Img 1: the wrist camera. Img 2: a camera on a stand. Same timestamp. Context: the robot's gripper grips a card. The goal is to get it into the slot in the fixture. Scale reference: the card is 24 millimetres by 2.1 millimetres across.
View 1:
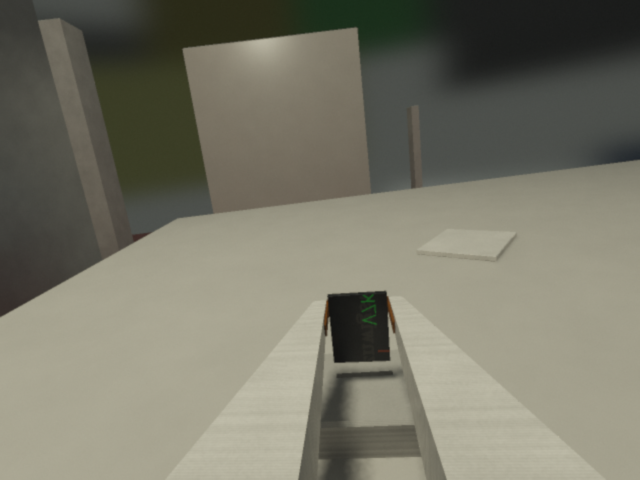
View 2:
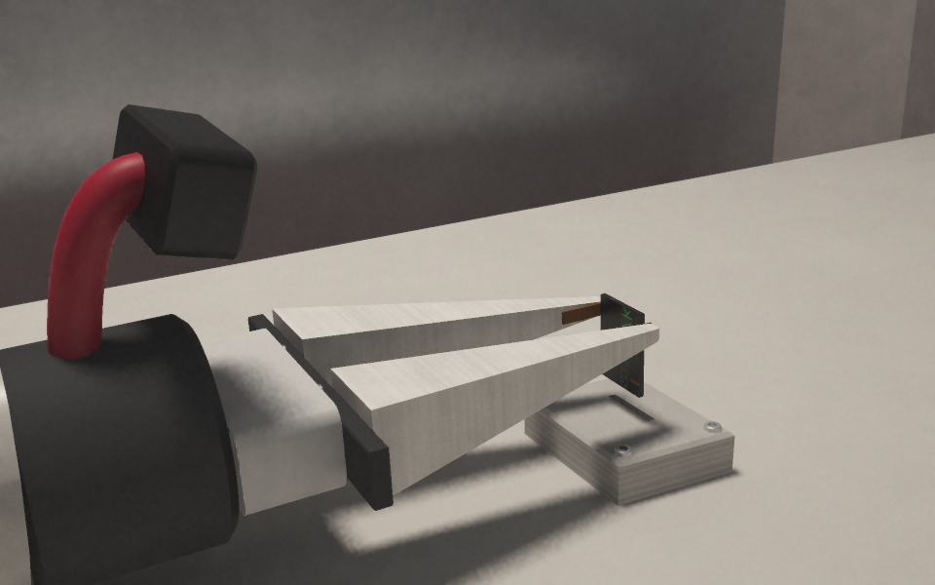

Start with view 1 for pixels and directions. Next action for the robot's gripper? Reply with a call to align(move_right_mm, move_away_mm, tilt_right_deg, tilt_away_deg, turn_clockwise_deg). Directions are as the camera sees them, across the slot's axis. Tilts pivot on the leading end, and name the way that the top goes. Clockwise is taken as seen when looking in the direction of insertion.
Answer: align(0.5, 4.4, -1, 3, 0)
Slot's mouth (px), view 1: (364, 374)
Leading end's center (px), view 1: (361, 360)
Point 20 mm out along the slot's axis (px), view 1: (360, 334)
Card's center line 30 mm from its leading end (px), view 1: (357, 297)
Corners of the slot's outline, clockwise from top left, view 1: (336, 373), (392, 370), (393, 375), (336, 378)
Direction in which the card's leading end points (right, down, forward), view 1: [0.10, 0.95, 0.28]
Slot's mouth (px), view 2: (631, 407)
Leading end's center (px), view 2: (621, 385)
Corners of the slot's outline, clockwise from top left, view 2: (607, 395), (615, 394), (655, 419), (647, 421)
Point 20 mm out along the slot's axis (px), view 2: (633, 357)
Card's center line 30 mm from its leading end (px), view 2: (622, 308)
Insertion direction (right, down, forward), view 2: [0.01, 0.95, 0.32]
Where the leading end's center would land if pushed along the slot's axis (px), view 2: (620, 409)
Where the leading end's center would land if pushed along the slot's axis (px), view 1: (363, 380)
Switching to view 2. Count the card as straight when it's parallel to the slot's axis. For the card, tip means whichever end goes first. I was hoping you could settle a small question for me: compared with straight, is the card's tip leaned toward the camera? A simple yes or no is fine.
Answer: No
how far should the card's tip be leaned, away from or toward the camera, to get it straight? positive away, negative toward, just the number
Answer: -2.7°
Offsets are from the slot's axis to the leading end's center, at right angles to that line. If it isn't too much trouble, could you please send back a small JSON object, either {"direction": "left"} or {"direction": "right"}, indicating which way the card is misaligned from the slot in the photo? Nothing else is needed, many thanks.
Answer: {"direction": "left"}
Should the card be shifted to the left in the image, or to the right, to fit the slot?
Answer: It should be shifted to the right.
